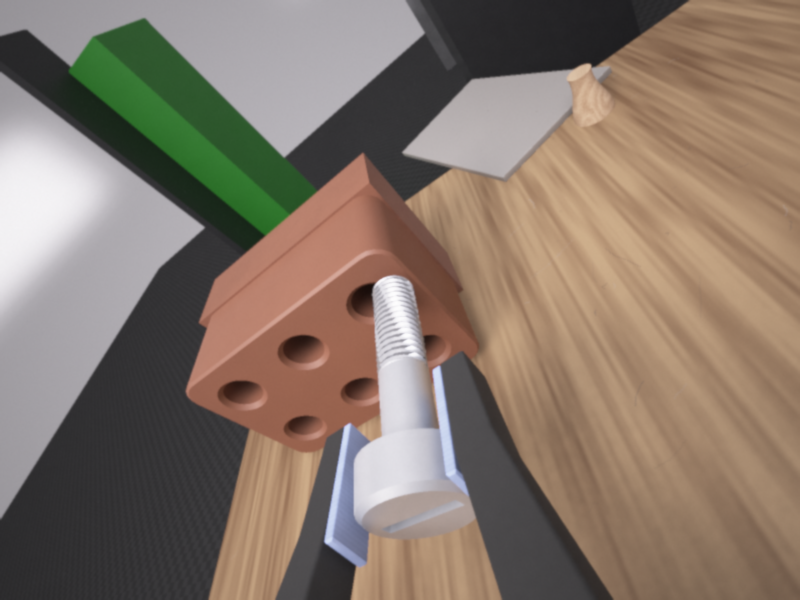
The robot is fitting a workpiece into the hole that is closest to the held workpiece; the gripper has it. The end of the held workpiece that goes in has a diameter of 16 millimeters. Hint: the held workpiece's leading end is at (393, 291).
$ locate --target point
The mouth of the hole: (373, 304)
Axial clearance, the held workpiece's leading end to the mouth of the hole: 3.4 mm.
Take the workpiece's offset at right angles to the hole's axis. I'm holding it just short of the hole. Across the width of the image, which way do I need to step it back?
To the left.
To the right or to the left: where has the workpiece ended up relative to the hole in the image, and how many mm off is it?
To the right, 8 mm
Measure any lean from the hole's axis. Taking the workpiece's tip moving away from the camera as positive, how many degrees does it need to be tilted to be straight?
2.2°
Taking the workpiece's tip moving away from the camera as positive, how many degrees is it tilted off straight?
-2.2°
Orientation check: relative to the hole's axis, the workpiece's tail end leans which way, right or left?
Left
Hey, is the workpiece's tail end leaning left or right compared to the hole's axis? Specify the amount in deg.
Left, 3.0 deg
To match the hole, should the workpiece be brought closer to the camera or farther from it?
Farther
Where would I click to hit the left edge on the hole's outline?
(351, 307)
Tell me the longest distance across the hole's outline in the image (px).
44 px
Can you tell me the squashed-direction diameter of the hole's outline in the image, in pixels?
34 px
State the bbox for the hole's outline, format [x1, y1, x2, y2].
[351, 286, 395, 320]
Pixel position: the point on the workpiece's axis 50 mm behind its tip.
(407, 403)
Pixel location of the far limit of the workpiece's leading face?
(395, 305)
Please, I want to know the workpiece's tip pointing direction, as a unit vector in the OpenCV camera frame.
[-0.09, -0.66, 0.75]
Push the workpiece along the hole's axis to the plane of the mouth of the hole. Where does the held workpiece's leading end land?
(392, 285)
